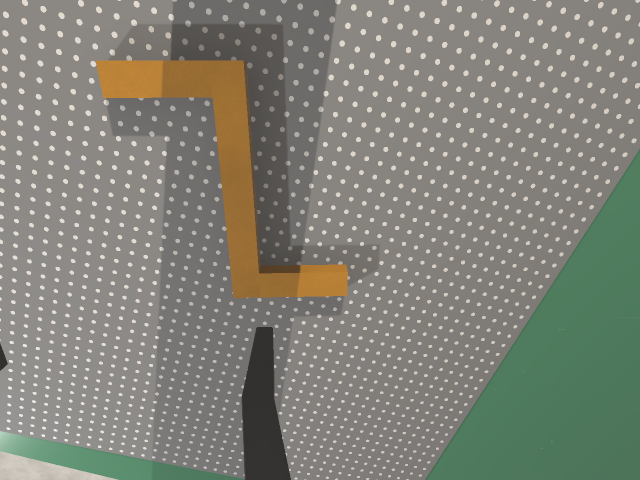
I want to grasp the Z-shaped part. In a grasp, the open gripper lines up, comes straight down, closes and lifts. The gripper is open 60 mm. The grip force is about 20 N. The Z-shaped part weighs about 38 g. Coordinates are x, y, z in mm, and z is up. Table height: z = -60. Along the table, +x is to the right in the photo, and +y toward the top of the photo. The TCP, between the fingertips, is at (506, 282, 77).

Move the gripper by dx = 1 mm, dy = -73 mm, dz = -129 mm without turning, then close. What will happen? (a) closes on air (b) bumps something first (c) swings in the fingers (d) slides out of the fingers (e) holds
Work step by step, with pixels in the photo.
Open fingertips: (196, 309) and (290, 309)
Their height above the table: 8 mm
Way in: clear.
Between the pads: nothing. They close 4 mm to the side of it.
Answer: a

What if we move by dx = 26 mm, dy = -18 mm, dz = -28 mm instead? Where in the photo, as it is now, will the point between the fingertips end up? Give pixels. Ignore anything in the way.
(259, 334)
